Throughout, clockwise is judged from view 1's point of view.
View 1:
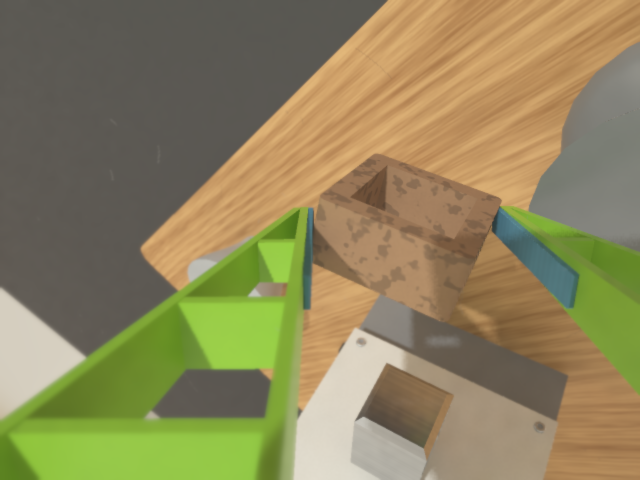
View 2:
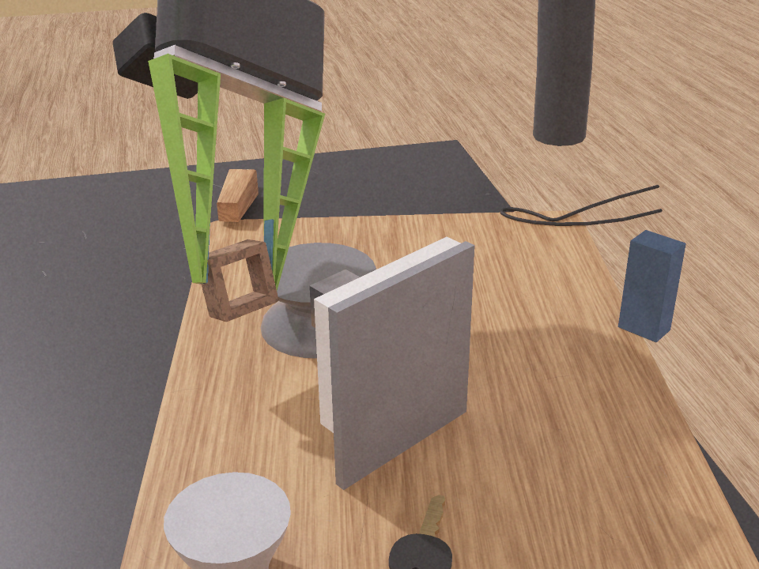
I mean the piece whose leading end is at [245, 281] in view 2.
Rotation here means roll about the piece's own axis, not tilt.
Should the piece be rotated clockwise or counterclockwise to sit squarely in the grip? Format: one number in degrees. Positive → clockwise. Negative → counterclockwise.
-27
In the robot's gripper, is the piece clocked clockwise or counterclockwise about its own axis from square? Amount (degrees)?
Clockwise, 27°
